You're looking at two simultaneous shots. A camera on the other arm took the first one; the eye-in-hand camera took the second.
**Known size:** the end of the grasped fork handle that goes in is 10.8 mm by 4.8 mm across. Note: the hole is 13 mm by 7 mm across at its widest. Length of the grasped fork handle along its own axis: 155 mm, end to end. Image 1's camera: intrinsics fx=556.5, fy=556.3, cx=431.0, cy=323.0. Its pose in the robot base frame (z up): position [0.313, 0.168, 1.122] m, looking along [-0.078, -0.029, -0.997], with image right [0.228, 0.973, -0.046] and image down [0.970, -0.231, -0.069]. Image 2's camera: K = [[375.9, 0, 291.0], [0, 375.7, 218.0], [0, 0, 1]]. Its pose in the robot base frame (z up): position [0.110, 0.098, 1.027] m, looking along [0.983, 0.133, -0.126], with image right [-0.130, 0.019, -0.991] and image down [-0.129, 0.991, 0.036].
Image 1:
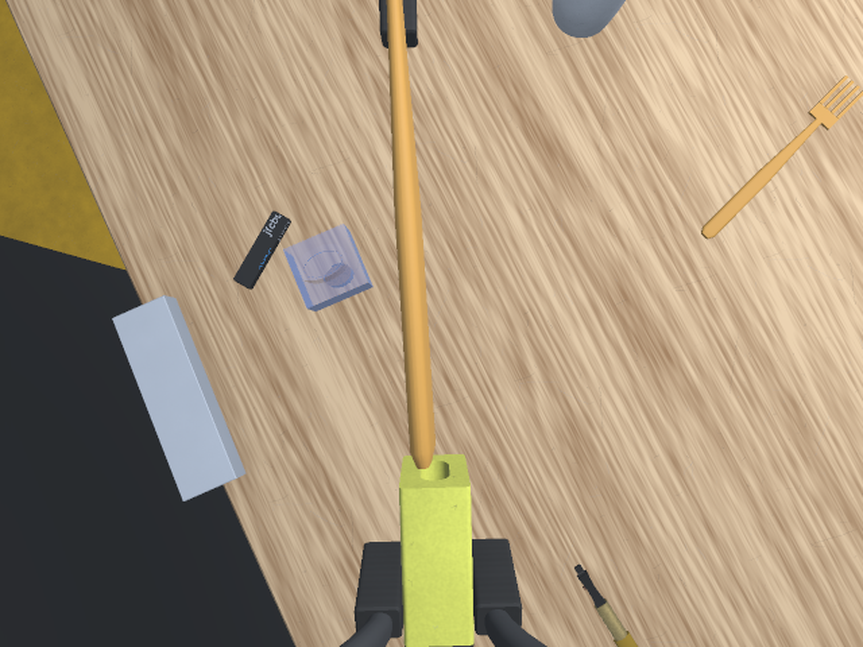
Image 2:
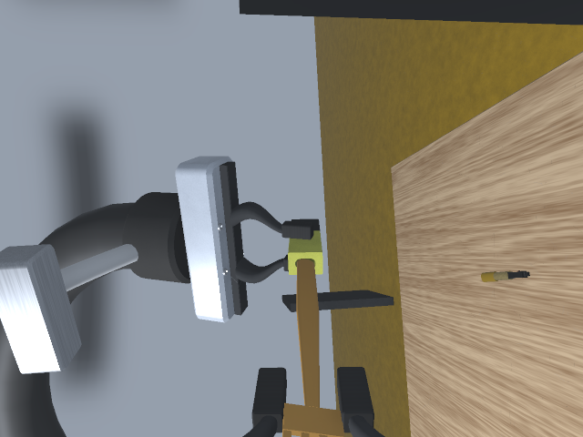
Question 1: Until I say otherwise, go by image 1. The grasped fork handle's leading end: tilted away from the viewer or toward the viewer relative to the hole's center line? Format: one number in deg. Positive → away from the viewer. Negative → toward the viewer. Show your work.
If it were straight, the grasped fork handle would be seen about 70° from end-on
It's seen about 71° from end-on
Its tail end leans 71 - 70 = 1° away from the viewer, so its leading end points toward the viewer
So: -1

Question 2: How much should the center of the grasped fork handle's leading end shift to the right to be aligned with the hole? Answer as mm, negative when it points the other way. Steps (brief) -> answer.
Leading end at (424, 464), hole at (434, 470)
Gap along the axis ≈ 1.3 mm
Pushed straight in, it lands at (424, 470)
Its miss has a component of 9.8 px to the left
Scale that way ≈ 4.29 px/mm
Offset = 9.8 / 4.29 = 2.3 mm
So: +2.3

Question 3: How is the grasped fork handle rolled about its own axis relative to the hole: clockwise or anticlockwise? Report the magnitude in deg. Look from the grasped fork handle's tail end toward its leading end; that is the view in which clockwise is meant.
11 degrees clockwise

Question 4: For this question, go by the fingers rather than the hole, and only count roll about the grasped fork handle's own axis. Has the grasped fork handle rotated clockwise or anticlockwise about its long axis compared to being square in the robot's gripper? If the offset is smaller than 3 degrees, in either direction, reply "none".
Clockwise

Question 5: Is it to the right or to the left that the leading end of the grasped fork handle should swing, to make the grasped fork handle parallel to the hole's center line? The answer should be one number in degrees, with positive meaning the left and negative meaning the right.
+2

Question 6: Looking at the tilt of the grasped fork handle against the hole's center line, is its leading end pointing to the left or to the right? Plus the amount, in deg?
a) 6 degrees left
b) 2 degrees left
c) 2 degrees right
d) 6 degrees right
c
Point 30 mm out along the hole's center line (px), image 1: (430, 342)
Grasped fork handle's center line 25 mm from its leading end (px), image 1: (417, 358)
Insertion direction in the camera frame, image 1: [0.03, 1.00, 0.09]
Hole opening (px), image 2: (305, 263)
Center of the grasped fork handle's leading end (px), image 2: (305, 261)
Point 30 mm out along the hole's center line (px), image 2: (305, 288)
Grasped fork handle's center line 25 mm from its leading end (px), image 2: (306, 279)
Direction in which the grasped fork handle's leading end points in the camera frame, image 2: [0.02, -0.30, 0.95]
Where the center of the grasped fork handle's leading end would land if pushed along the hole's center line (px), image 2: (305, 260)
